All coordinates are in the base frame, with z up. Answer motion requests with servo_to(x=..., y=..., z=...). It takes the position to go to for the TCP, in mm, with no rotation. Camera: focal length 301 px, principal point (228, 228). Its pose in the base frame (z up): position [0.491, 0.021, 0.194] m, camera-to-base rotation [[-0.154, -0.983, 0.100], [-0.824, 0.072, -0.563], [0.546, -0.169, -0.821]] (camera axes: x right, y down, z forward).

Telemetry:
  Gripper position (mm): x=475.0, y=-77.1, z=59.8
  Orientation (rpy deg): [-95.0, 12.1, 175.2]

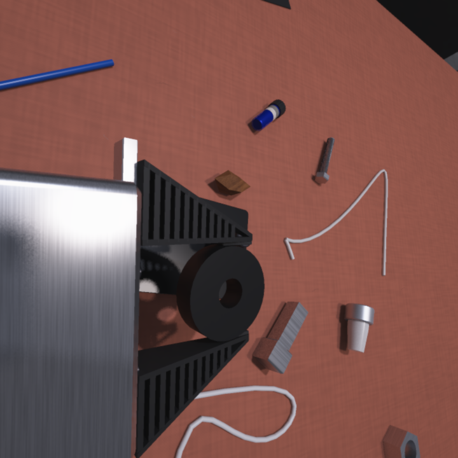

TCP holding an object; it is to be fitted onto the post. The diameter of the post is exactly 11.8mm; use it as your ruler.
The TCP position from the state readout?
x=475.0, y=-77.1, z=59.8
